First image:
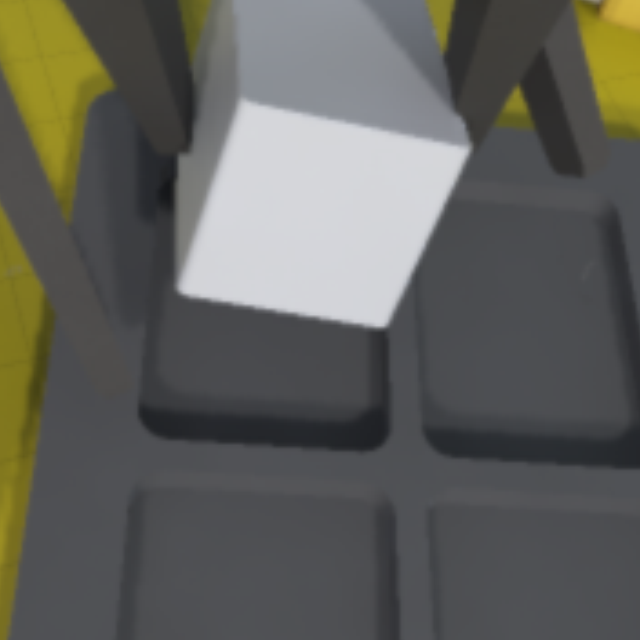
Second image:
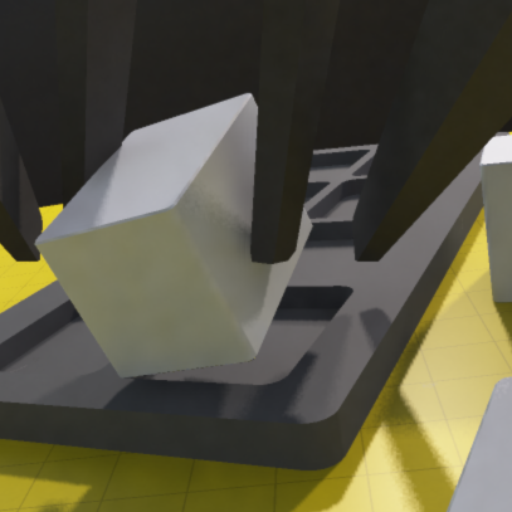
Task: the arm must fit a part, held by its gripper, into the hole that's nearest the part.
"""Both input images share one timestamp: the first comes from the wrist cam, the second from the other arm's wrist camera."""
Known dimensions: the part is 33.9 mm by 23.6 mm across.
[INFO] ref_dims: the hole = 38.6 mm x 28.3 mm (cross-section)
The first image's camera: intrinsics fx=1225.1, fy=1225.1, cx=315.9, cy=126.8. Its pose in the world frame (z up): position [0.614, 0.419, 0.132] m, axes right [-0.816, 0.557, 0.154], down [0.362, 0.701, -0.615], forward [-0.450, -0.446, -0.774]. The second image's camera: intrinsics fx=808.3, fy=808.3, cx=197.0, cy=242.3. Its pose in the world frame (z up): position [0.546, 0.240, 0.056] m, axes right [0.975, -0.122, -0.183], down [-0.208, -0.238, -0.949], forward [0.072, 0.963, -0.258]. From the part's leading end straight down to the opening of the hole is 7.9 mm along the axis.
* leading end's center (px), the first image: (275, 210)

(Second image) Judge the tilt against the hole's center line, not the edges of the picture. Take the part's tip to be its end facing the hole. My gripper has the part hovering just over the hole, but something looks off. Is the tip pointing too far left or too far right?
Too far right.

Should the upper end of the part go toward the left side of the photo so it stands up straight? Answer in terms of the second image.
No
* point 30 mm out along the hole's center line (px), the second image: (210, 151)
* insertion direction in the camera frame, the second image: [0.18, 0.95, 0.26]
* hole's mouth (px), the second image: (243, 328)
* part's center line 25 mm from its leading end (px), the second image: (148, 163)
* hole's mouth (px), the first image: (269, 292)

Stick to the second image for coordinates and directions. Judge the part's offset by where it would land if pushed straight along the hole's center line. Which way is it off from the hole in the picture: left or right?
Left

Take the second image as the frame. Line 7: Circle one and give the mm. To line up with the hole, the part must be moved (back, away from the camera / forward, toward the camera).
Back, away from the camera, 6 mm
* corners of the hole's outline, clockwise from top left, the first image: (162, 151), (381, 171), (393, 454), (134, 437)
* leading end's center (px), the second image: (221, 298)
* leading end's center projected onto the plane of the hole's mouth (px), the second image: (230, 344)
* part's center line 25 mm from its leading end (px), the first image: (341, 33)
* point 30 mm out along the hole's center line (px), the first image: (307, 138)

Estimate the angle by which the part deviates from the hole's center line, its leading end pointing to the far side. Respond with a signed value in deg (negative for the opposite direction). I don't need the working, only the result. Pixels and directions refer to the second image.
+10

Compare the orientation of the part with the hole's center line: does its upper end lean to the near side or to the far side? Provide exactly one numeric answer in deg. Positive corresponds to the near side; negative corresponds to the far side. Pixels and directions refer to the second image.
+10
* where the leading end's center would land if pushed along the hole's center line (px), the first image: (266, 246)
